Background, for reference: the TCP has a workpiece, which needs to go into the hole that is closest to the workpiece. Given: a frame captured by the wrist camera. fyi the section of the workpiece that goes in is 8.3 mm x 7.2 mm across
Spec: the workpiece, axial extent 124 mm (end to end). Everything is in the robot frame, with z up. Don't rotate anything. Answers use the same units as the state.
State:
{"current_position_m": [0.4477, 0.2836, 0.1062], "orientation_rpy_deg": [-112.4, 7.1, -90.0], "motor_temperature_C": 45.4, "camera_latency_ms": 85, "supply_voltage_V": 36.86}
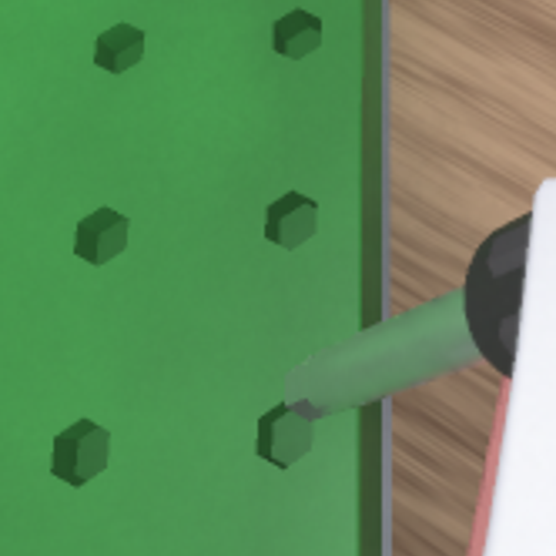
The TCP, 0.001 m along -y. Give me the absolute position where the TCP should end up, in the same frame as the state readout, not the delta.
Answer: [0.4477, 0.2826, 0.1062]

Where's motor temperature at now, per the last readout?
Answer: 45.4 C
